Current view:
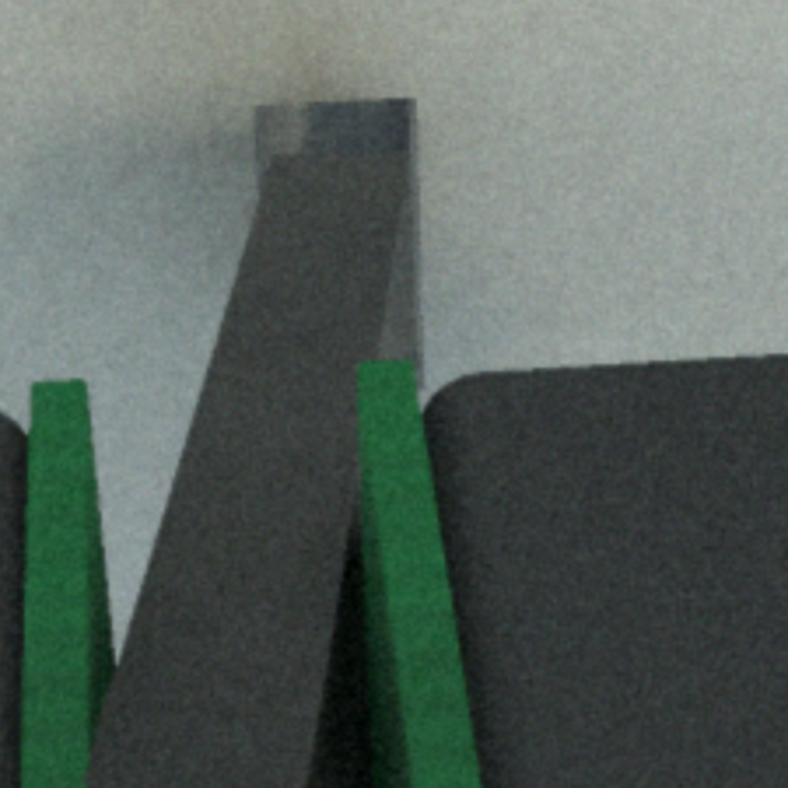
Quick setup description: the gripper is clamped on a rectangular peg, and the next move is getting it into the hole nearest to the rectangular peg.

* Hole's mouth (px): (341, 252)
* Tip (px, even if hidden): (349, 289)
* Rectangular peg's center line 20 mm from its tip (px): (310, 485)
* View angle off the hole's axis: 22°
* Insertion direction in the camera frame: [-0.09, -0.51, 0.86]
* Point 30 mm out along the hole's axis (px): (399, 595)
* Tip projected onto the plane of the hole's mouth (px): (341, 241)
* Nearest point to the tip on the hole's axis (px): (349, 300)
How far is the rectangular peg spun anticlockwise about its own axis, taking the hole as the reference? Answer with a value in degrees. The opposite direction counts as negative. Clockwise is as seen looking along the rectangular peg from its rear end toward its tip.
0
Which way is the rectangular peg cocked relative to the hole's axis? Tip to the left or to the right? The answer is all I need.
Right
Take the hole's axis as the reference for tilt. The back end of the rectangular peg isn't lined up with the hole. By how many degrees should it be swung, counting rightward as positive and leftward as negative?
+7°
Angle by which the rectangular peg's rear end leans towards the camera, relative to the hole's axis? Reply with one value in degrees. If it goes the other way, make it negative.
4
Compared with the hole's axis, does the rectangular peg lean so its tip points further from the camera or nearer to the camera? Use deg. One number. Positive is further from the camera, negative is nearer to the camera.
4
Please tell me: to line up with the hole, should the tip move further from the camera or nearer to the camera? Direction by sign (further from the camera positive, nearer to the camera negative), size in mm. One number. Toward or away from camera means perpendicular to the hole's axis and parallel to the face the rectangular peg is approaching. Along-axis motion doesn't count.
0.4
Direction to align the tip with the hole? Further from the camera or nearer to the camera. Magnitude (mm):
0.4 mm further
